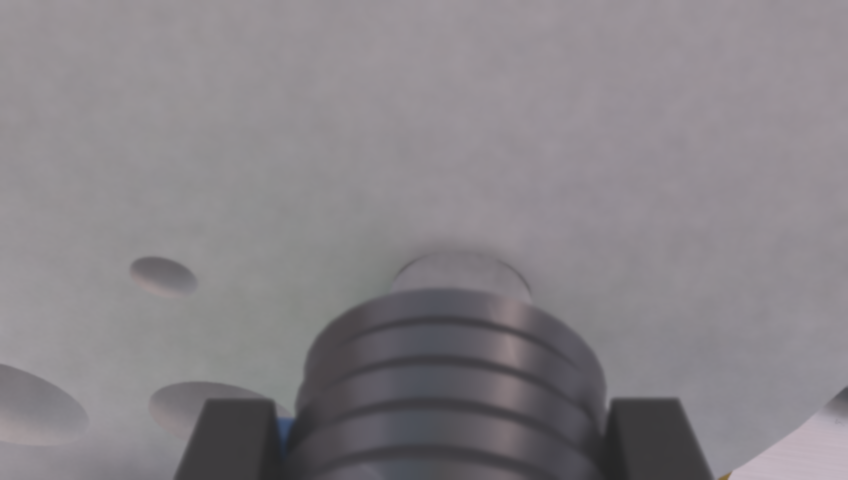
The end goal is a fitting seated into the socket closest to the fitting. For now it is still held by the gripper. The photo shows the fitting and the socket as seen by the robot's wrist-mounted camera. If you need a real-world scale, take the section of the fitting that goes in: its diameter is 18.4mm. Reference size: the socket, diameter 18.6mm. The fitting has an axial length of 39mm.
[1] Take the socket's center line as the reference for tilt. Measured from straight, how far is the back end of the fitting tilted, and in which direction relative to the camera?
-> 8.0°, toward the camera
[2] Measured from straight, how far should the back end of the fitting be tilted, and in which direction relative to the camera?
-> 8.0°, away from the camera
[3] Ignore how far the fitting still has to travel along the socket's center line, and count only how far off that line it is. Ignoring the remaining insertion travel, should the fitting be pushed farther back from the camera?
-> Yes.
